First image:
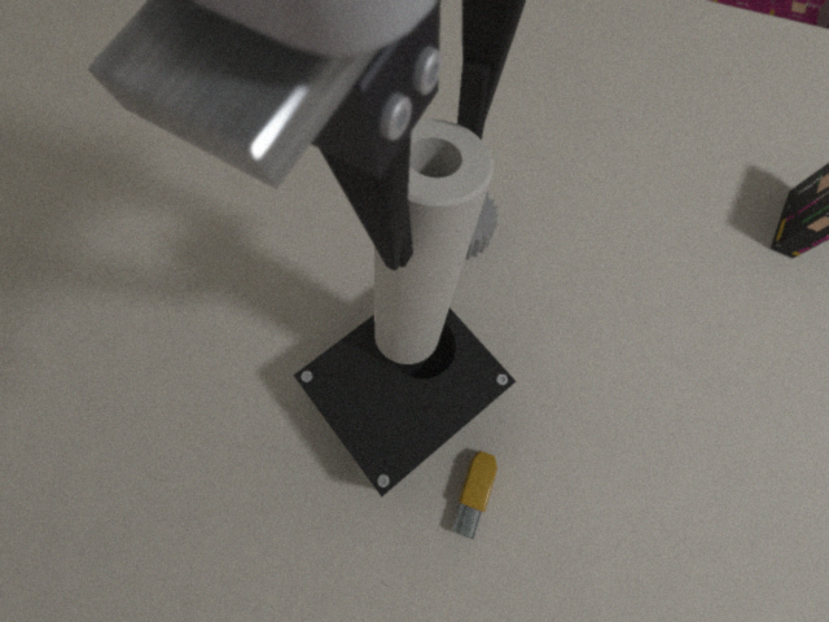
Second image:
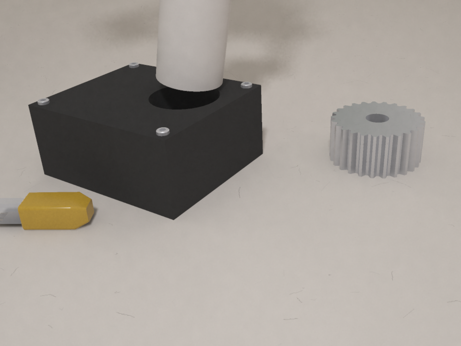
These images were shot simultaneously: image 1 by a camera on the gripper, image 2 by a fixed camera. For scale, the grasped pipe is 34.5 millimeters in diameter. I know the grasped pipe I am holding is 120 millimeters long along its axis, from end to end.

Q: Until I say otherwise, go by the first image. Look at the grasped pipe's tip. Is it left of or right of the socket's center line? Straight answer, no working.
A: Left
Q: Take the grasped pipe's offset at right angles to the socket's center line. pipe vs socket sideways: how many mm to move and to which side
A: 9 mm, right
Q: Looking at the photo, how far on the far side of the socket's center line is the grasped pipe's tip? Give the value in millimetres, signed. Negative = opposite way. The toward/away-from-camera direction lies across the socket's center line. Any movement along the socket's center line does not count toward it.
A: 5
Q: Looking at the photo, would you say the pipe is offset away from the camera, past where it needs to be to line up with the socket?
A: Yes
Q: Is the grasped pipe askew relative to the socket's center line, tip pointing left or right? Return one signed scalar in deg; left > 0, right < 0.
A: 4
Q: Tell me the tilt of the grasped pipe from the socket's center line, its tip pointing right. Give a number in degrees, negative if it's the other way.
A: -4
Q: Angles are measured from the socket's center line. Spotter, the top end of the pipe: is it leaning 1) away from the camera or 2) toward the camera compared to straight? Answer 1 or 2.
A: 1
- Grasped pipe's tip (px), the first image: (406, 334)
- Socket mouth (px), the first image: (422, 346)
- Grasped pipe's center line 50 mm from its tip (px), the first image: (414, 285)
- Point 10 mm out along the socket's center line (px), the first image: (423, 341)
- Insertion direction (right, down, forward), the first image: [0.02, 0.32, 0.95]
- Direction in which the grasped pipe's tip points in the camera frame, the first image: [-0.06, 0.45, 0.89]
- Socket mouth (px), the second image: (184, 96)
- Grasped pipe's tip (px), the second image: (189, 78)
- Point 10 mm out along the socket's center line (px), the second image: (182, 77)
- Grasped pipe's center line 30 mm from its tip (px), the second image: (194, 20)
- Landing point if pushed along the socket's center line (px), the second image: (190, 89)
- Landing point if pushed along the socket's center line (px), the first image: (406, 337)
